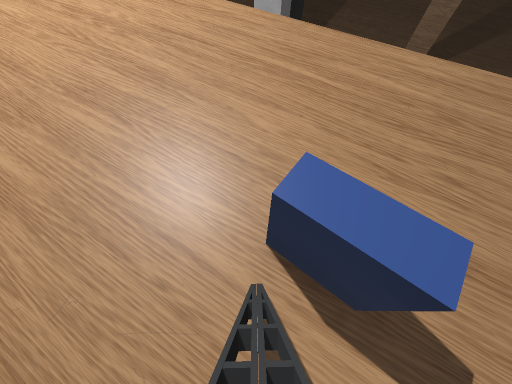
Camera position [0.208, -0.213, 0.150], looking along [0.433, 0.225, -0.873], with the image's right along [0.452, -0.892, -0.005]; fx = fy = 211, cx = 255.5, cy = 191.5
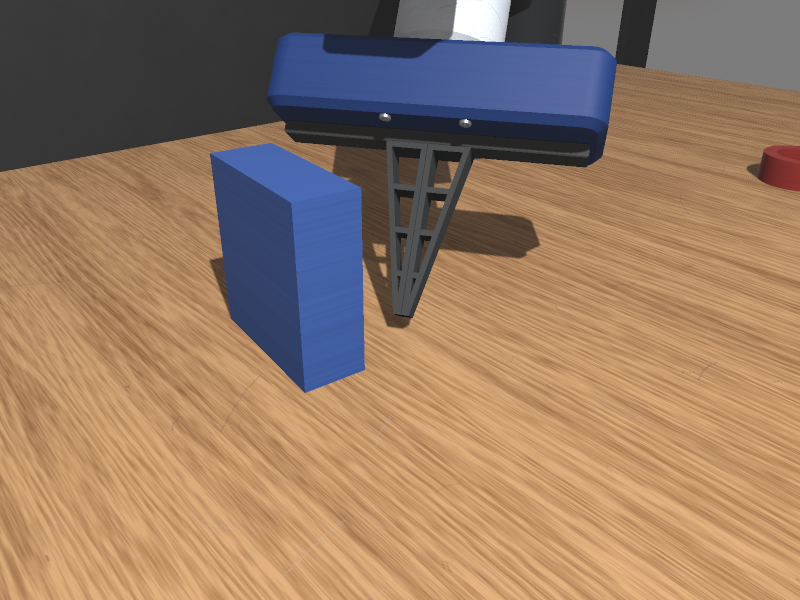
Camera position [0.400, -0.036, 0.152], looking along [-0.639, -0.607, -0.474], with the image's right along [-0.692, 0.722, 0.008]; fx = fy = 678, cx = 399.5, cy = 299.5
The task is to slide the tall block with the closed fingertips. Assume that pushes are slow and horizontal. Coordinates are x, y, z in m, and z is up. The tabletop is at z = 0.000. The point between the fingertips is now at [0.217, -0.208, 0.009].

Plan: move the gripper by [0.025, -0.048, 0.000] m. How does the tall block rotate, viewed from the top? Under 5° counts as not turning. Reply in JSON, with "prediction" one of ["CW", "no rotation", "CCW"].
{"prediction": "CCW"}
